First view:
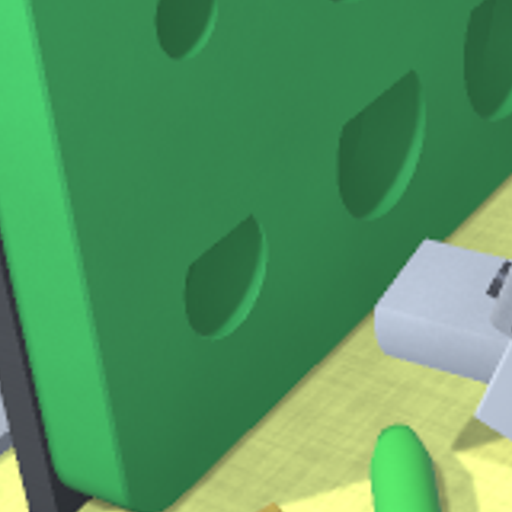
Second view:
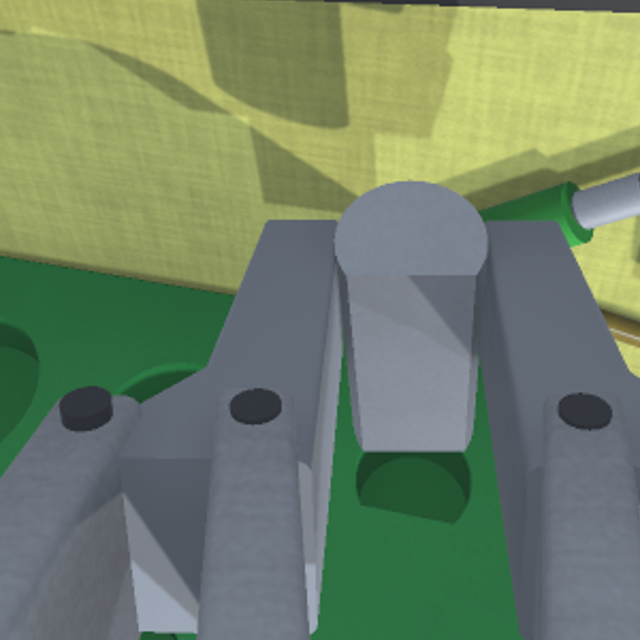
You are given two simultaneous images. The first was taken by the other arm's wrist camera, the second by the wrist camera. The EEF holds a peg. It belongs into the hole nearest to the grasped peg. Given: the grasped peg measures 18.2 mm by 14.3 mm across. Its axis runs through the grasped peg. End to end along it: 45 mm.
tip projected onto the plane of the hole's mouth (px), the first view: (219, 241)
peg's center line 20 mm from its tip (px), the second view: (412, 349)
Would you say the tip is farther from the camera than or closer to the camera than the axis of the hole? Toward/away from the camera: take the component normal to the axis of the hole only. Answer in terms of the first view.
closer
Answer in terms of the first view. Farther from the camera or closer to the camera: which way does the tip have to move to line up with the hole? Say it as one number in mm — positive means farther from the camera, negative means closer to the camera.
5
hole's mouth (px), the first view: (227, 274)
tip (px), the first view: (407, 296)
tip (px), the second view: (413, 418)
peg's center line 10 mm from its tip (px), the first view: (466, 312)
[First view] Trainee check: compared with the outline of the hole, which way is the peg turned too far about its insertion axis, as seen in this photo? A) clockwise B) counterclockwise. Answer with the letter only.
B
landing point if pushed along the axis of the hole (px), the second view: (410, 514)
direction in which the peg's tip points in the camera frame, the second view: [0.06, 0.68, 0.73]
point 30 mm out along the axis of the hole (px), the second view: (416, 394)
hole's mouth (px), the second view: (413, 478)
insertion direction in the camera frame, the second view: [0.04, 0.69, 0.72]
